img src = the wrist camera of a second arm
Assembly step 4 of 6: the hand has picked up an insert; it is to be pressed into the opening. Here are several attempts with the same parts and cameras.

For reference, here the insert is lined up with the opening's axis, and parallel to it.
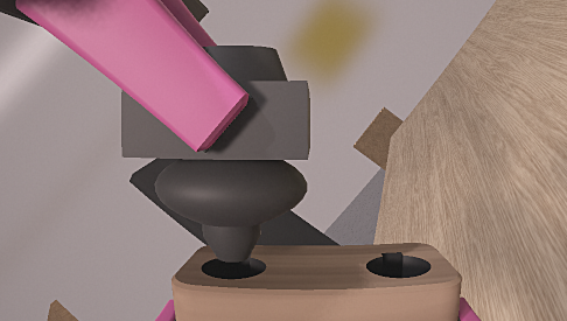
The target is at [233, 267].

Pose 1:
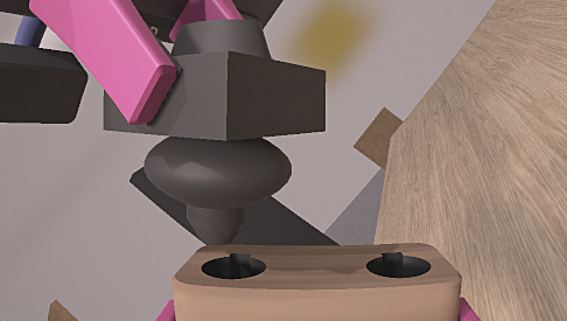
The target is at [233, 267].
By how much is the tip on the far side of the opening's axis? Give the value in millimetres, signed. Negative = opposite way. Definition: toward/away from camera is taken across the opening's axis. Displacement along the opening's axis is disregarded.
-1.9
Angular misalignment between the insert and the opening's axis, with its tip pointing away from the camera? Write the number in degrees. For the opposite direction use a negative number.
2
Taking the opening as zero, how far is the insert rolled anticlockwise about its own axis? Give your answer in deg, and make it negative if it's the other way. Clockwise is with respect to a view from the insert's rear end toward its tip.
-27
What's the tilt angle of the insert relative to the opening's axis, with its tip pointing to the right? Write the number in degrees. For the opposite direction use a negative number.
-1
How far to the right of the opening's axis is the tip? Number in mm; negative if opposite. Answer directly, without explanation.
-3.8
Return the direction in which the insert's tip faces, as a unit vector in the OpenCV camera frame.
[-0.01, 1.00, 0.00]

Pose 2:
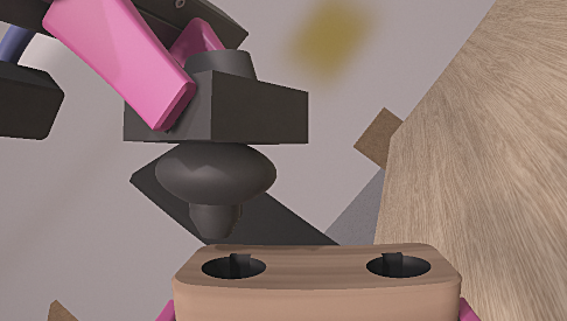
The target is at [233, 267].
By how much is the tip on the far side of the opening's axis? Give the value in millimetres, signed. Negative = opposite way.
14.9
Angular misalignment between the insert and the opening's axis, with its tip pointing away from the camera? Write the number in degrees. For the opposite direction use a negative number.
-5
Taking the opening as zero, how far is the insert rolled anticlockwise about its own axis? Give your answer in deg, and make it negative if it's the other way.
-33
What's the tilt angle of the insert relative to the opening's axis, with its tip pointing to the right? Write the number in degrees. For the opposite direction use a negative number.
-1
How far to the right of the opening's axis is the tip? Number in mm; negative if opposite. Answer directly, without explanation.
-4.6
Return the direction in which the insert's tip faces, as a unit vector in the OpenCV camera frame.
[0.01, 0.99, -0.12]

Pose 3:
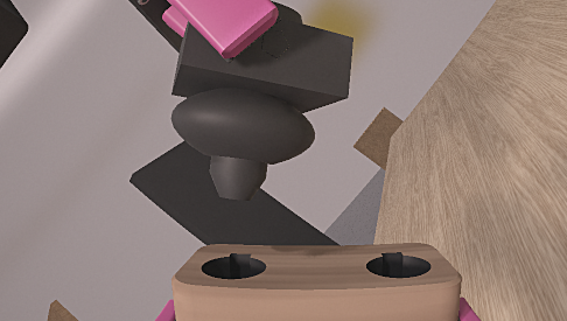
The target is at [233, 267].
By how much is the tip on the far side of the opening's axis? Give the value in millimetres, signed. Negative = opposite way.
3.3
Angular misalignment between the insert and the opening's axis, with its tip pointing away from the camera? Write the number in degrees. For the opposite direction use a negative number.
-8
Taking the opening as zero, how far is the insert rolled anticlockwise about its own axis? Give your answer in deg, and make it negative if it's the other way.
23
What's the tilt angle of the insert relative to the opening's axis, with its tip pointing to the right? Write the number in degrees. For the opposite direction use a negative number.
-8
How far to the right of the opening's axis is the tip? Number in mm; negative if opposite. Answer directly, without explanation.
1.2
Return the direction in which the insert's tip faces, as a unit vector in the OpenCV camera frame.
[-0.11, 0.98, -0.19]

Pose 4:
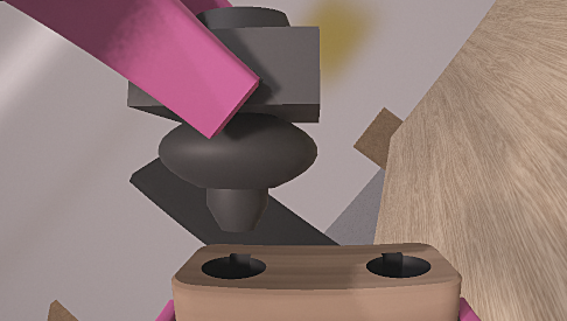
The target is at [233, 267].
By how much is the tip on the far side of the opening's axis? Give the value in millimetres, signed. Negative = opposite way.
-5.5
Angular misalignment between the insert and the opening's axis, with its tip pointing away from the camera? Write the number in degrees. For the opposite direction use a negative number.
-6
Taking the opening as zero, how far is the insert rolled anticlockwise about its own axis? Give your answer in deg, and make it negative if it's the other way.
0
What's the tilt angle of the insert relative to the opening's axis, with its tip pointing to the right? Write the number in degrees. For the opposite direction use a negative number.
-1
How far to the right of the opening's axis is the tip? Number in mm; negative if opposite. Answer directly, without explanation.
1.6
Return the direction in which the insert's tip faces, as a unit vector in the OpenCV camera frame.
[0.01, 0.99, -0.13]

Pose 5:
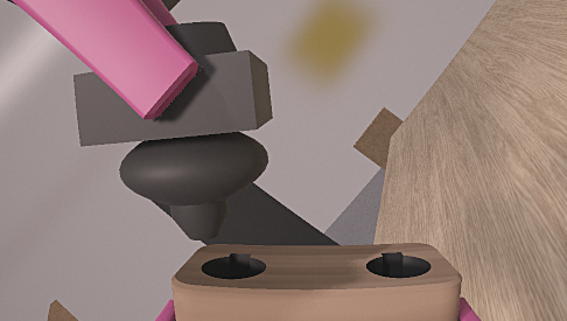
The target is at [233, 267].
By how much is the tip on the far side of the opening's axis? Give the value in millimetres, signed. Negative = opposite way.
2.2
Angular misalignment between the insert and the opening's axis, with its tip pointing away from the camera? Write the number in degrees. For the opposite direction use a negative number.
2
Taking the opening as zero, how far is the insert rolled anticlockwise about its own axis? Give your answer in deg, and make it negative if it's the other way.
1
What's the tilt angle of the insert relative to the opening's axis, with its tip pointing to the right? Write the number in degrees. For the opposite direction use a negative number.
6
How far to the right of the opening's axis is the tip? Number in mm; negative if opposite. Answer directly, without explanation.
-7.4
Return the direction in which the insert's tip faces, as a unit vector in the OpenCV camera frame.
[0.10, 0.99, 0.04]

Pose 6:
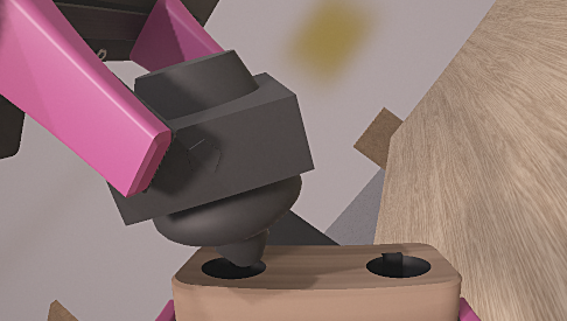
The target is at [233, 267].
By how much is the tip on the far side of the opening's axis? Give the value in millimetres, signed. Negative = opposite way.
2.9
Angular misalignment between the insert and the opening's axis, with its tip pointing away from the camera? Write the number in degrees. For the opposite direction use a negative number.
15
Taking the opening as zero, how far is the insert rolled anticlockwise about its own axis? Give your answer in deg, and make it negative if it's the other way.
14
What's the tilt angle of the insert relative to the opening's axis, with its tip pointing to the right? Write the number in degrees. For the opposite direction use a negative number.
16
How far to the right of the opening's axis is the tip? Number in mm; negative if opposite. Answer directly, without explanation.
4.1
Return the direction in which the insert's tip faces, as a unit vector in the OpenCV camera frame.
[0.22, 0.94, 0.26]

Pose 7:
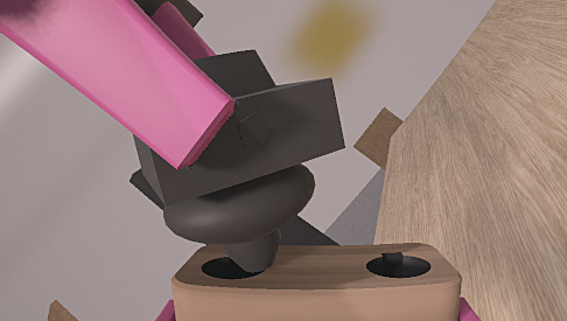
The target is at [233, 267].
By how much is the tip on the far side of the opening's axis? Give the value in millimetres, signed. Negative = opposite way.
-1.5
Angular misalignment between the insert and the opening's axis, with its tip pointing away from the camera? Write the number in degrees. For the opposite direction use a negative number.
6
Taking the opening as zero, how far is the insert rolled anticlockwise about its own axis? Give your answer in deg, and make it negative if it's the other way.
31
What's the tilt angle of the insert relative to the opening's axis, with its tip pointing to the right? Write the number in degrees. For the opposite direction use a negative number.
12
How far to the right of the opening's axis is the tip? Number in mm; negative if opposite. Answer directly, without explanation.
6.5
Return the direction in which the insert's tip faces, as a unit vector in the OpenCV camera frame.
[0.20, 0.97, 0.11]
